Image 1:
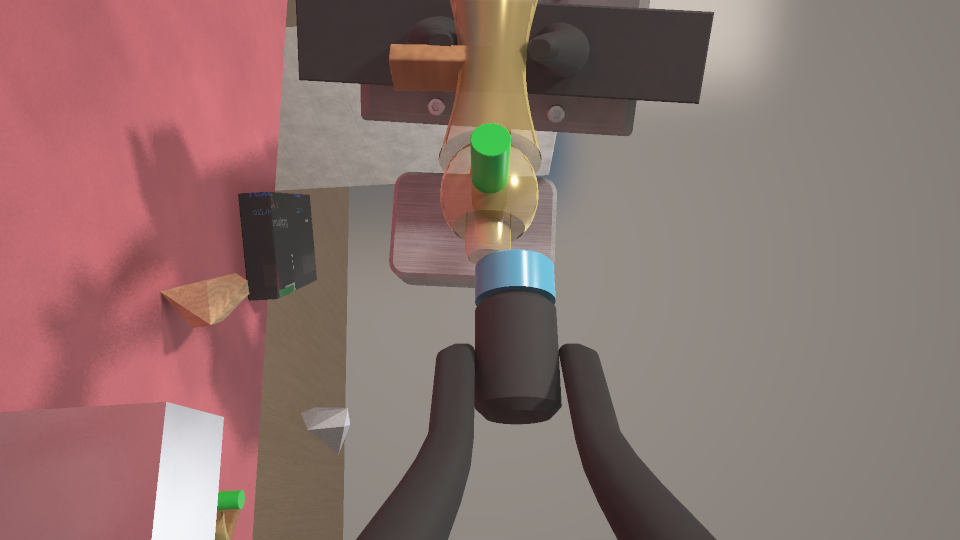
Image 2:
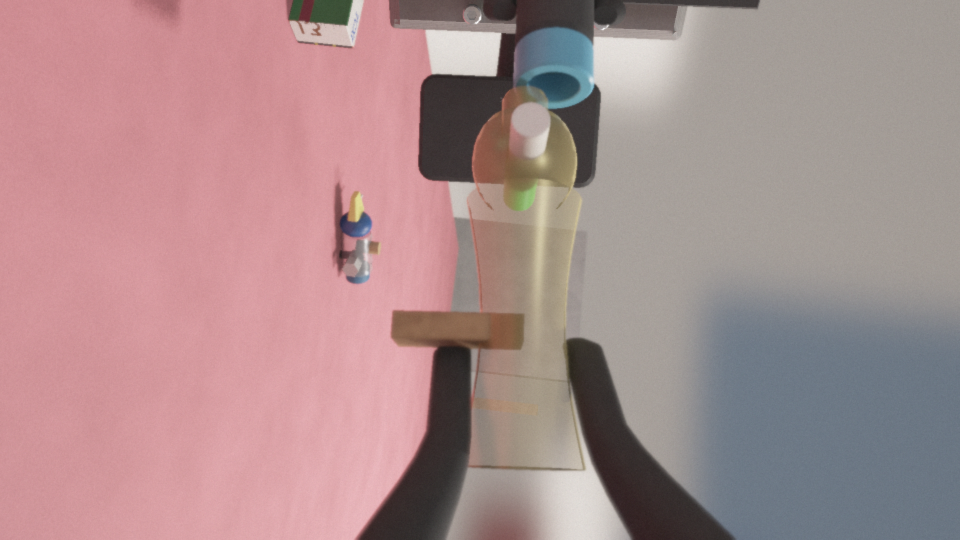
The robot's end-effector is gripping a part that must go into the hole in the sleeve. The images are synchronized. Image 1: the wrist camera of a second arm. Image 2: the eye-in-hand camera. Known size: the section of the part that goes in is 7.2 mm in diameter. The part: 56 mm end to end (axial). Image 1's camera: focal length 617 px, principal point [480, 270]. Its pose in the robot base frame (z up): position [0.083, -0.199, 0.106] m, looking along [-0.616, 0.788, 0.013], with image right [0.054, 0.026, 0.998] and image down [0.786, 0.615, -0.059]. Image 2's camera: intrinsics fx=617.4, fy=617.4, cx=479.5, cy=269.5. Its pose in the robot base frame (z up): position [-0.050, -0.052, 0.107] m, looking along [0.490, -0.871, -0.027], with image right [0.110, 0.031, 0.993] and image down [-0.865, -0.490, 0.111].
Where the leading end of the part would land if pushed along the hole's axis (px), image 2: [525, 95]
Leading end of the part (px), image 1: [487, 257]
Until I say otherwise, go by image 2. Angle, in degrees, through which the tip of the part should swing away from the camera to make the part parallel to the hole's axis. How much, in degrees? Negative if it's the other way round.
1
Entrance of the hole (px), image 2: [553, 88]
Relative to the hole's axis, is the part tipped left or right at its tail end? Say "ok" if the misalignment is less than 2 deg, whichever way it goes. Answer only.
ok
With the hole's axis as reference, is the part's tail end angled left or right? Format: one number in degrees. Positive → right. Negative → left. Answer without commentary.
1
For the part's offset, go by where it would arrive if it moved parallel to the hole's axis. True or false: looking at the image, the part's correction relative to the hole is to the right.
True
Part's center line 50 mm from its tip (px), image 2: [521, 418]
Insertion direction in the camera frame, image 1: [0.00, 0.90, -0.43]
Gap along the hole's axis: 0.2 mm
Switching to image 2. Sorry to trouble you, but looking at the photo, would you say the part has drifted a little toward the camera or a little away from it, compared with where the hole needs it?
away
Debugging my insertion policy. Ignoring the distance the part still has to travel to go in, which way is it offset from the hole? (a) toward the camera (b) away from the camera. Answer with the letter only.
b
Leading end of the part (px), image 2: [524, 96]
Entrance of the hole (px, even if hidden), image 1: [514, 266]
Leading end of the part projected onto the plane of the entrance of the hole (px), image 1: [487, 259]
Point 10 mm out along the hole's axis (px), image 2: [551, 145]
